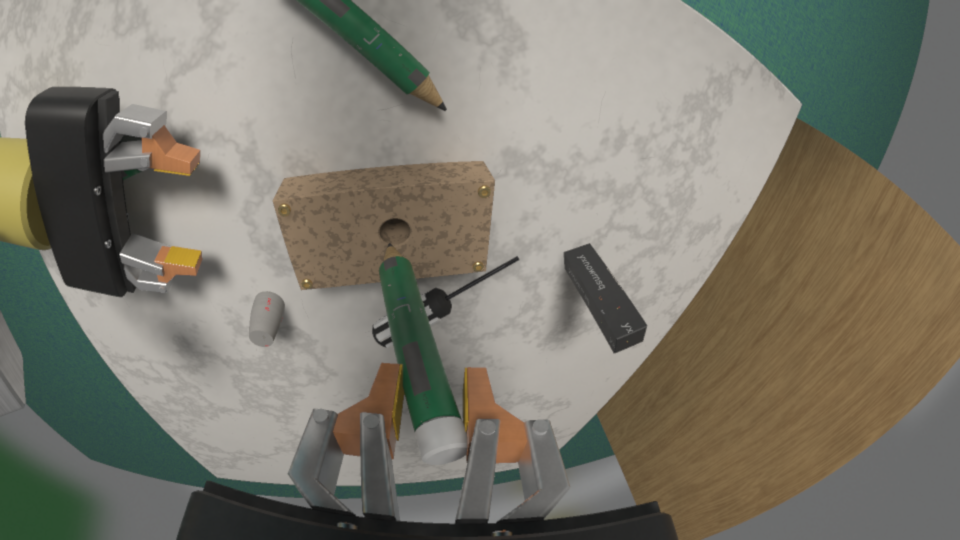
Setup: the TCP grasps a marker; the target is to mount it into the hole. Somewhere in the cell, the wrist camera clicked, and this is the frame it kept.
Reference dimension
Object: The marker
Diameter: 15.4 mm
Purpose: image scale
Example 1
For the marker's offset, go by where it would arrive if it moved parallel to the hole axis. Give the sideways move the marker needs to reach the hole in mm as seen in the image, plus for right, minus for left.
+3 mm
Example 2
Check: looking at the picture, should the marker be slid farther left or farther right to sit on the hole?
Farther right
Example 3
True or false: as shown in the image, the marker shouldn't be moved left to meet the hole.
True
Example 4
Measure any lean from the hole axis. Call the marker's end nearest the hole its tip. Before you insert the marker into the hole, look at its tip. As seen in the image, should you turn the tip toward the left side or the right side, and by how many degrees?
The right side, 6 degrees
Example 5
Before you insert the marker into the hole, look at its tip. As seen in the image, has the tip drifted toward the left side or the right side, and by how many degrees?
The left side, 6 degrees
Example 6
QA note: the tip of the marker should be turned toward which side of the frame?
Right
